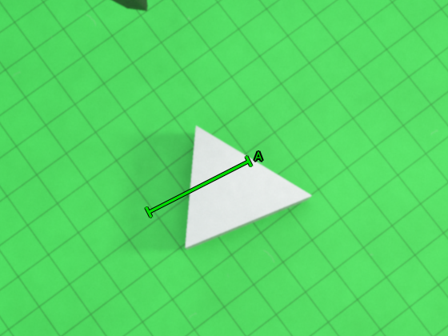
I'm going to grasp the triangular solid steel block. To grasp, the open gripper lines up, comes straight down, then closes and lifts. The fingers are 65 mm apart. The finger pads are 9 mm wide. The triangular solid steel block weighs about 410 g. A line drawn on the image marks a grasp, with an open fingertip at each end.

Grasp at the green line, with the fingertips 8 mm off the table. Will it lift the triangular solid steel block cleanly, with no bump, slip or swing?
No
